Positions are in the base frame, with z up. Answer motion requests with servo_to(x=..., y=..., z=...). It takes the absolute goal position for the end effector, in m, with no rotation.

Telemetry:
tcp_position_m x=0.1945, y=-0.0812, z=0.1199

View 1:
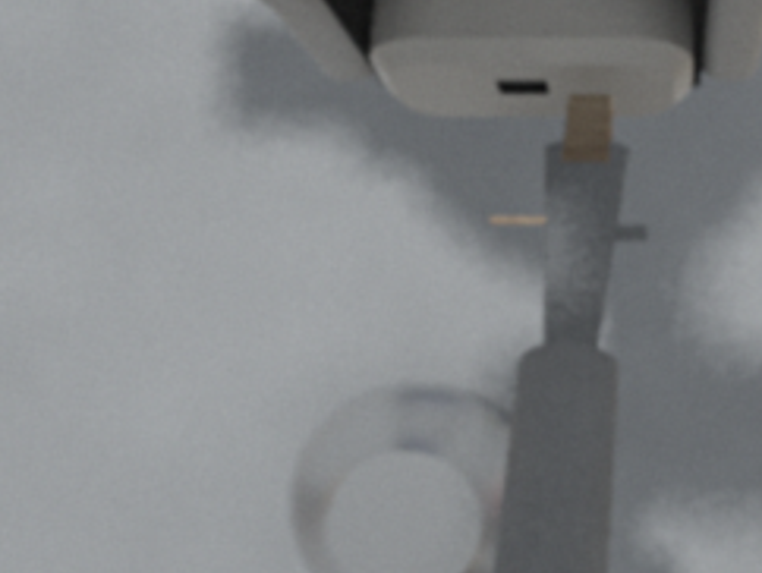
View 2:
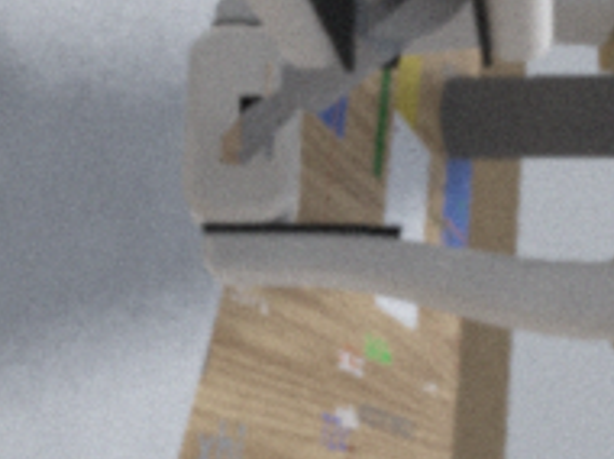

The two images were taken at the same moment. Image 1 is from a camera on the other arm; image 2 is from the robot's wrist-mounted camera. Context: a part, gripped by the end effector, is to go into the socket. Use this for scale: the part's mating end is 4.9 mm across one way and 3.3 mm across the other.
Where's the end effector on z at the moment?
0.1199
